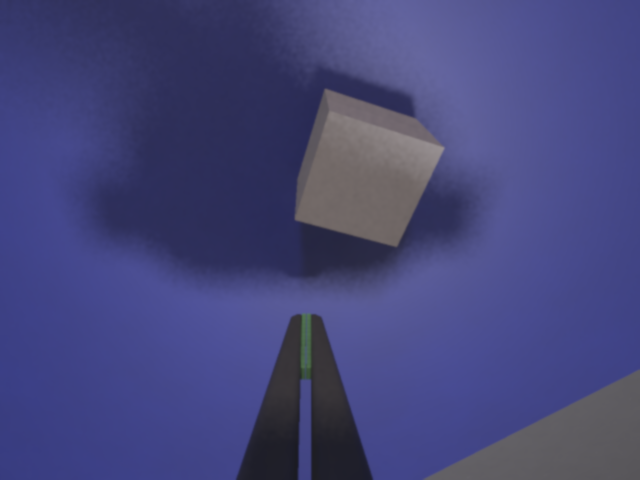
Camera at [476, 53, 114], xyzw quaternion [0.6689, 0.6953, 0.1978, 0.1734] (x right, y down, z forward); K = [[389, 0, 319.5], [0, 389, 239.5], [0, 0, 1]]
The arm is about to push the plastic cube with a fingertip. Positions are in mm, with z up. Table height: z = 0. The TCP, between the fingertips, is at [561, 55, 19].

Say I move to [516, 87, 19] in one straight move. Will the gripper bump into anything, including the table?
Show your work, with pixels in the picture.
Path of the gripper's tip: [306, 319] to [432, 194]
Height above the table: 19 mm to 19 mm
After 37 mm, a finger hits the plastic cube at [396, 246].
Answer: Yes.

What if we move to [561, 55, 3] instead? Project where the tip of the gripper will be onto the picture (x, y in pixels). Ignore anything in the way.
[306, 288]

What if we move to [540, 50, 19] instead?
[292, 265]
